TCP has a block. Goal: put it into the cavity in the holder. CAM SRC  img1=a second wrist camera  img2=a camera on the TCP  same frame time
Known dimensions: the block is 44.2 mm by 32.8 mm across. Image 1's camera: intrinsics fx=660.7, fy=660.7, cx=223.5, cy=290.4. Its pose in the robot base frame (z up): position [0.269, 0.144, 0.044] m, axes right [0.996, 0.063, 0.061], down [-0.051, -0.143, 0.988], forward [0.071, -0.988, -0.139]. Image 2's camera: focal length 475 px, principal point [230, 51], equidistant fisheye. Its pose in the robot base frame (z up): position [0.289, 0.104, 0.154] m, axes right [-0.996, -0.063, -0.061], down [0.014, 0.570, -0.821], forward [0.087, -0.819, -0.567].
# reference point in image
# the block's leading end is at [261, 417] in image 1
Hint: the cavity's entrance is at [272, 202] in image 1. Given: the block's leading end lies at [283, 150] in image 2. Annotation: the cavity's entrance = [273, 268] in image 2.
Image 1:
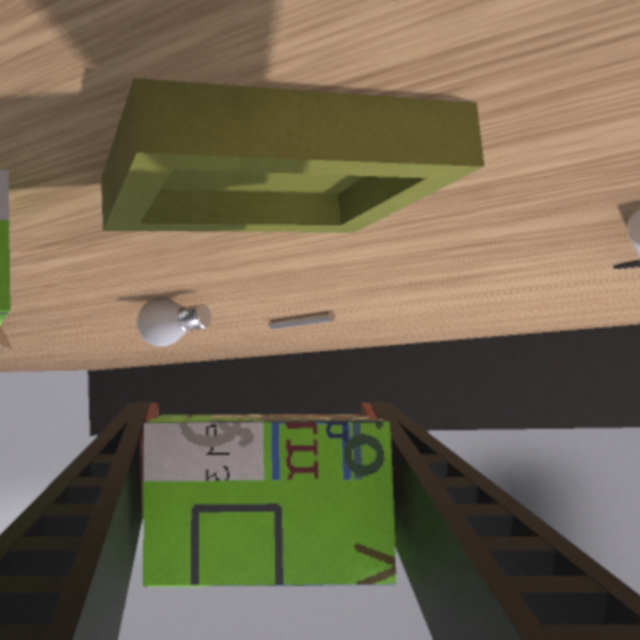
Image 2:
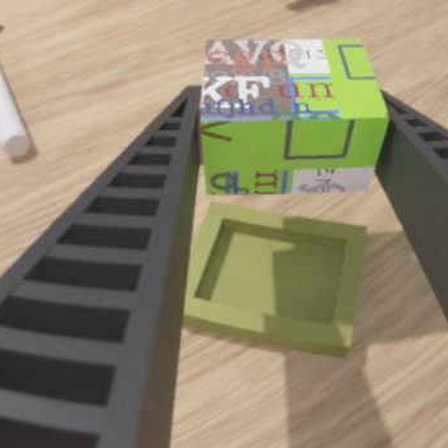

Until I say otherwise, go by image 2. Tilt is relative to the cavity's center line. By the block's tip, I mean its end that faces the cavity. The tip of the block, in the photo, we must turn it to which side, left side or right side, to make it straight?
right
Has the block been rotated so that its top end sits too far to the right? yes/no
yes
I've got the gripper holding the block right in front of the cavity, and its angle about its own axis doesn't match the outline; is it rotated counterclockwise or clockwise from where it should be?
It's rotated 16° counterclockwise from where it should be.
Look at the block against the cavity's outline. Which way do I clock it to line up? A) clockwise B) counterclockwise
A
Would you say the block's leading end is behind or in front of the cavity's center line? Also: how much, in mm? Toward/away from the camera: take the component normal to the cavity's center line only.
Behind, 17 mm
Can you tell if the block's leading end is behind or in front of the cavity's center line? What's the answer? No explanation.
Behind
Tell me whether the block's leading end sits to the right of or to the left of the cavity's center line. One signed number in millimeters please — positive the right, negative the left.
+2
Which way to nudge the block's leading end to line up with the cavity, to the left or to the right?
Left
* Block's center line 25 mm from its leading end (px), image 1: [263, 545]
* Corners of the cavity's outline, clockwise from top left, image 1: [173, 169], [427, 178], [341, 225], [139, 223]
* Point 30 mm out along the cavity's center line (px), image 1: [284, 362]
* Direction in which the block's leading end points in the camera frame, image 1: [-0.01, -0.99, 0.15]
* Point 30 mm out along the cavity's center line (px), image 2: [274, 218]
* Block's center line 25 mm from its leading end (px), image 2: [289, 84]
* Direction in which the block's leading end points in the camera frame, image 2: [0.01, 0.82, 0.58]
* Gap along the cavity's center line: 40 mm
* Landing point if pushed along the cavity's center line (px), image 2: [281, 227]
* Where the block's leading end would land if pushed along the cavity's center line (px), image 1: [248, 225]
